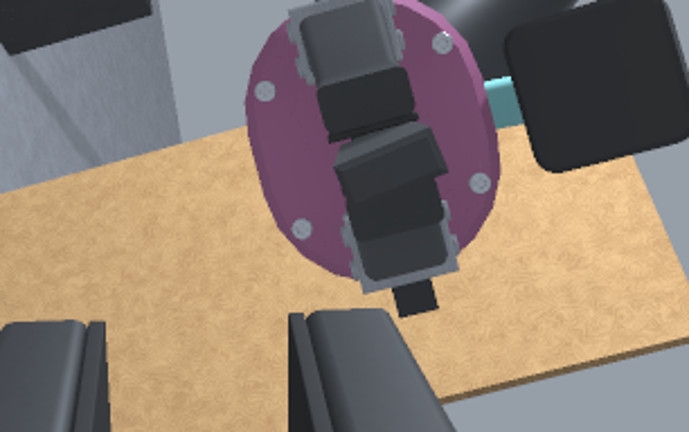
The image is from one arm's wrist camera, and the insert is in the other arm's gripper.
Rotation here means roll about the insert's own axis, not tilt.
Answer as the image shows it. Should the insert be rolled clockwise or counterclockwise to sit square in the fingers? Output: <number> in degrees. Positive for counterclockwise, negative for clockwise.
-8
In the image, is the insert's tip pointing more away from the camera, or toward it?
Toward
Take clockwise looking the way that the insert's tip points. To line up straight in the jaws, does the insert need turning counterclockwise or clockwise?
Counterclockwise
